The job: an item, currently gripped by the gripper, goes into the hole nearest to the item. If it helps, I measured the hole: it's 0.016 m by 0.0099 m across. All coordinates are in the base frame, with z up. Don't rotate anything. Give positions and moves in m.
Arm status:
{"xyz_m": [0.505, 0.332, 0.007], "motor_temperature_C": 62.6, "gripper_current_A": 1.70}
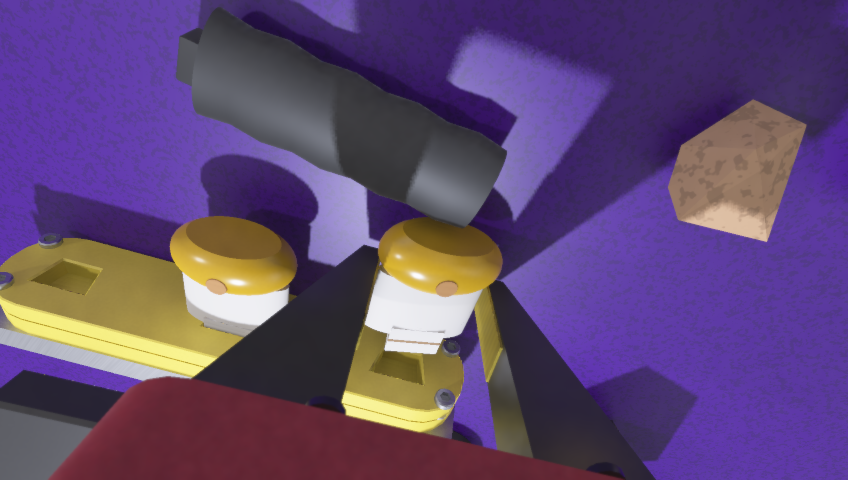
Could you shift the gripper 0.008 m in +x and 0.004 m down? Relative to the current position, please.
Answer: [0.008, 0.000, -0.004]
